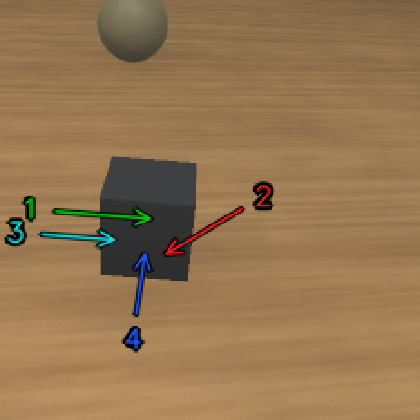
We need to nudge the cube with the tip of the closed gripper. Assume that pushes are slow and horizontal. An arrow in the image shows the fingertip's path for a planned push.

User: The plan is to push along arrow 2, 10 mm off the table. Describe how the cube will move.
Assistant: It slides, and turns clockwise by about 25° (seen from above).

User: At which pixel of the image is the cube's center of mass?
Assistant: [149, 217]

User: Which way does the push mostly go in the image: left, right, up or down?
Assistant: left

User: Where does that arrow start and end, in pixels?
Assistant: From [241, 209] to [166, 253]
